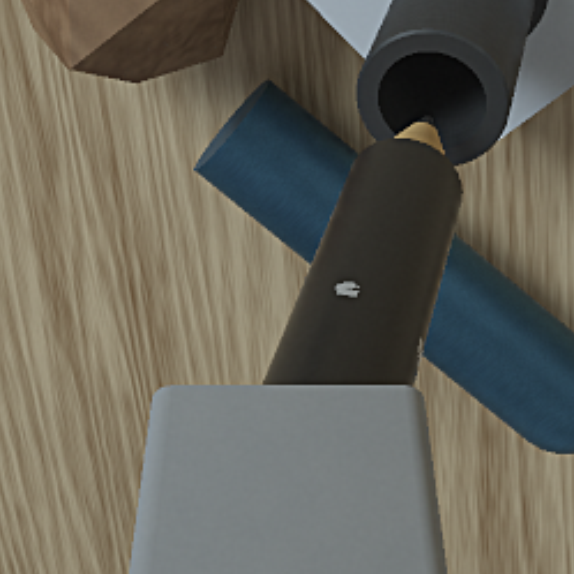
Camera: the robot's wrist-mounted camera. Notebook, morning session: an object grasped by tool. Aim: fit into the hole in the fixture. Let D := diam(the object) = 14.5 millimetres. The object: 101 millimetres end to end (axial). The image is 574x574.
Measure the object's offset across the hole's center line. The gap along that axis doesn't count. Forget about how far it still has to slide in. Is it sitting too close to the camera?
No
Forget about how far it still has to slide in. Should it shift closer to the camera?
Yes
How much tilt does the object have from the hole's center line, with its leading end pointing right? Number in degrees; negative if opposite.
0
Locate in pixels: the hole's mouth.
(431, 101)
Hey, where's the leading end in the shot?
(427, 120)
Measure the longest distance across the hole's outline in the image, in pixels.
110
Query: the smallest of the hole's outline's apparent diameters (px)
96
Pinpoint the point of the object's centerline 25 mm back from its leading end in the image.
(395, 215)
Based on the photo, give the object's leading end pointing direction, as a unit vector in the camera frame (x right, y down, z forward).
[0.24, -0.45, 0.86]
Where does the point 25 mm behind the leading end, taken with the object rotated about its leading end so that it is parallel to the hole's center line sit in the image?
(395, 215)
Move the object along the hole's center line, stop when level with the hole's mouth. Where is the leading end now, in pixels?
(429, 114)
